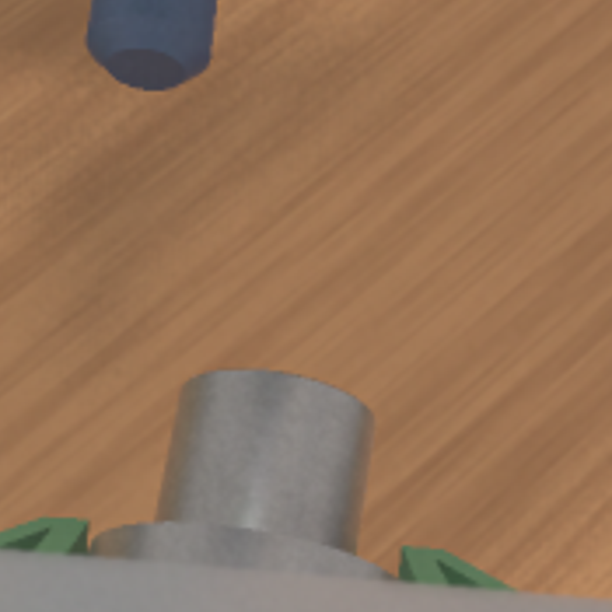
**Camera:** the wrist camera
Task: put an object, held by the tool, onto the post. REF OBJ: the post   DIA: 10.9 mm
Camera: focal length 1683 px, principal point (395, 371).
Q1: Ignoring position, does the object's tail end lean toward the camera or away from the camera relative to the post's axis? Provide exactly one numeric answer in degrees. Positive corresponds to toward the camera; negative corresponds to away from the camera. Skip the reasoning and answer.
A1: 0
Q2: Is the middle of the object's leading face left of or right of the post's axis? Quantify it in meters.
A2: 0.014 m right
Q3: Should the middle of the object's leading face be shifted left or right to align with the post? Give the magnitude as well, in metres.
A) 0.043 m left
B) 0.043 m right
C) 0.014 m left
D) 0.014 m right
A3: C
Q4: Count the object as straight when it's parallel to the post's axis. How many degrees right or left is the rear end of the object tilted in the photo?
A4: 5° left.
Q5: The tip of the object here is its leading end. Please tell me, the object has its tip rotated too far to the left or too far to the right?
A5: Too far to the right.
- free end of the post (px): (146, 70)
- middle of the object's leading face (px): (278, 406)
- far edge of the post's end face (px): (145, 90)
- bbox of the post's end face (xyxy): [106, 48, 185, 90]
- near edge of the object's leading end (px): (287, 371)
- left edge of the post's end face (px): (106, 65)
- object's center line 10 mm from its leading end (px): (257, 525)
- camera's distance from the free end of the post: 15.0 cm
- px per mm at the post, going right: 11.7
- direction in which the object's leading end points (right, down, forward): [0.14, -0.91, 0.38]
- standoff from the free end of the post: 0.030 m
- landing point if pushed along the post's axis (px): (306, 83)
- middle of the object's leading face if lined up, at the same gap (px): (104, 393)
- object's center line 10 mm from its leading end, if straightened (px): (268, 526)
